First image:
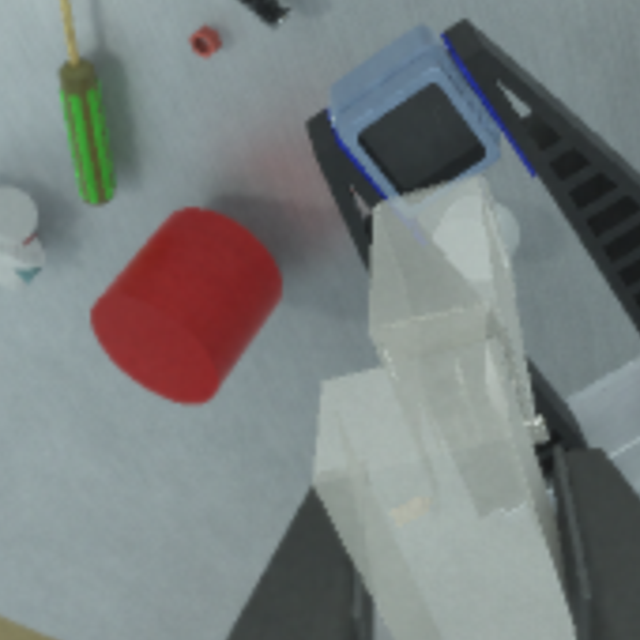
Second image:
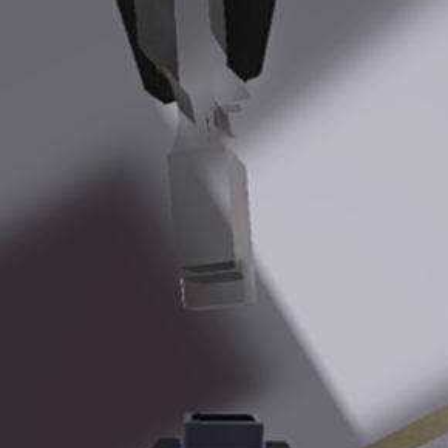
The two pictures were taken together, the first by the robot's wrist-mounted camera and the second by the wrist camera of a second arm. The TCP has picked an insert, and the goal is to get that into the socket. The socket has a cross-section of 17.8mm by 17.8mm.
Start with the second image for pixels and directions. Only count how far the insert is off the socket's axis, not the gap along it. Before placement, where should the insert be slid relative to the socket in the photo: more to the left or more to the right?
It should be slid more to the right.

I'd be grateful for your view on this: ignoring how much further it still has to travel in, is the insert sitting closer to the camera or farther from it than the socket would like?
closer

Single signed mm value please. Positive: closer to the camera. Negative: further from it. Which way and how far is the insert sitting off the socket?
1.7

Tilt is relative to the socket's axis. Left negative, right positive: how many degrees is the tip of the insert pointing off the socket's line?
6°

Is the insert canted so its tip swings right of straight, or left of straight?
Right

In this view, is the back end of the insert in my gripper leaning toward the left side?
Yes
